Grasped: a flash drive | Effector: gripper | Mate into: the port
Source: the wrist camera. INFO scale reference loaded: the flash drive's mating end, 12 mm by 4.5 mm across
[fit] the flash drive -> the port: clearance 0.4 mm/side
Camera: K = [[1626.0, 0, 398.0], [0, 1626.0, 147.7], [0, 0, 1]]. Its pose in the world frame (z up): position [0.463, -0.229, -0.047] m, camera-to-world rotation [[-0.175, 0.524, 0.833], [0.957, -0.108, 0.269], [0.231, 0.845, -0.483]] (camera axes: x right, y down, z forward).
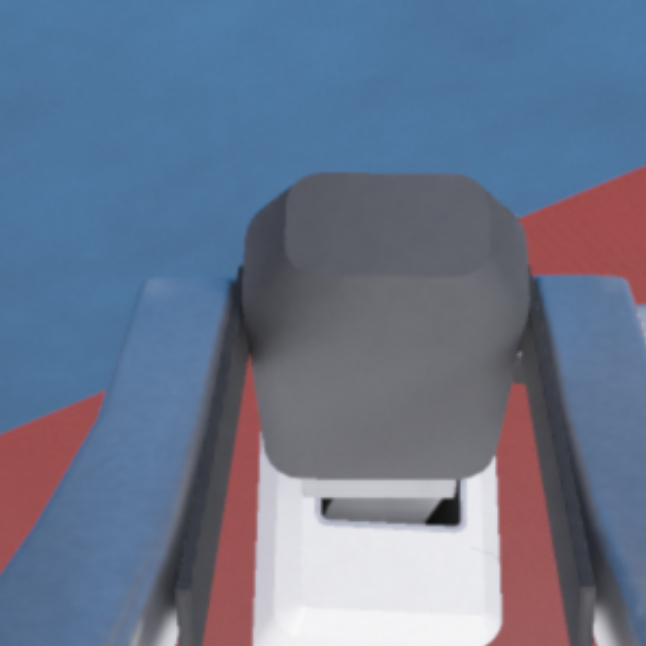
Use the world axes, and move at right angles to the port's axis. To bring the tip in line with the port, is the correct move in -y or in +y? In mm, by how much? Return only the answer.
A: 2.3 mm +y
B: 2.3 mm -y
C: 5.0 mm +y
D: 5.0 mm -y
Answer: C
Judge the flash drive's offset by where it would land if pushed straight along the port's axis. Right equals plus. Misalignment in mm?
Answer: -4.4 mm
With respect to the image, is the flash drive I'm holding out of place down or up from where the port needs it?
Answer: down
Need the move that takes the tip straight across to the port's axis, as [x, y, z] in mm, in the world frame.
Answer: [0.0, 5.0, -2.4]
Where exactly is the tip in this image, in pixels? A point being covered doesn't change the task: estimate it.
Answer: [378, 471]
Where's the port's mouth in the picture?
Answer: [391, 494]
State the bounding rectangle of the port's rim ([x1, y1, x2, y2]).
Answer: [320, 461, 461, 527]
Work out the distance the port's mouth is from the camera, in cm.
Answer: 14.9 cm
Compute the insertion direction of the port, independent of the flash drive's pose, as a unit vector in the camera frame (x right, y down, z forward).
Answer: [-0.20, 0.49, 0.85]
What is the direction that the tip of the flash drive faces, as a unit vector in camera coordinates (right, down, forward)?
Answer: [-0.02, 0.49, 0.87]
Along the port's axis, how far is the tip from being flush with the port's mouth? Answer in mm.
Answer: 16.2 mm
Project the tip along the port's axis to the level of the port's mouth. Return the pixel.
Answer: [342, 530]
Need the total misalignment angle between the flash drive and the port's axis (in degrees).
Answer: 10
